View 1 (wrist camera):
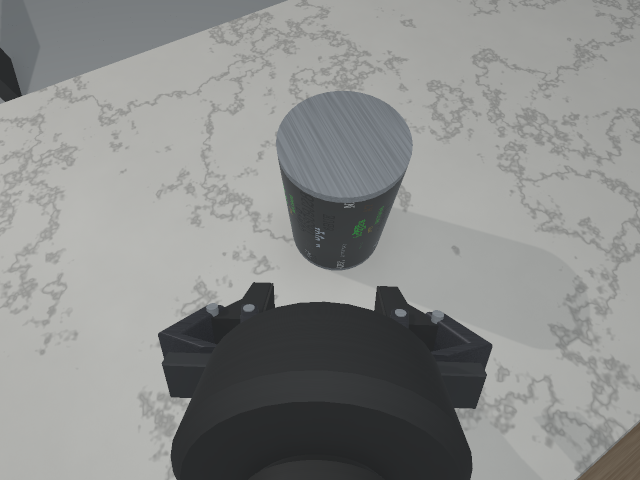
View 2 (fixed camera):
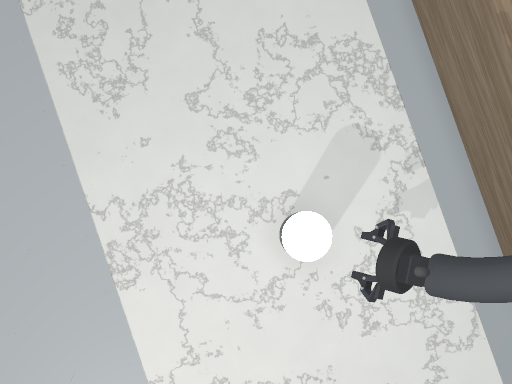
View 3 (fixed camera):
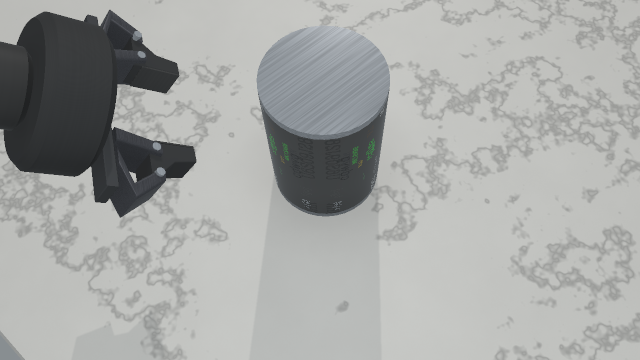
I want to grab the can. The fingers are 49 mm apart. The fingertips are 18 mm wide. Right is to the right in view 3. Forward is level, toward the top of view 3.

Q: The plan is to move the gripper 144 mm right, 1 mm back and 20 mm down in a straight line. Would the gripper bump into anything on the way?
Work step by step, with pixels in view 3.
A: Path of the gripper's tip: (179, 118) to (425, 134)
Height above the table: 92 mm to 72 mm
After 49 mm, a finger hits the can at (264, 81).
Answer: Yes.
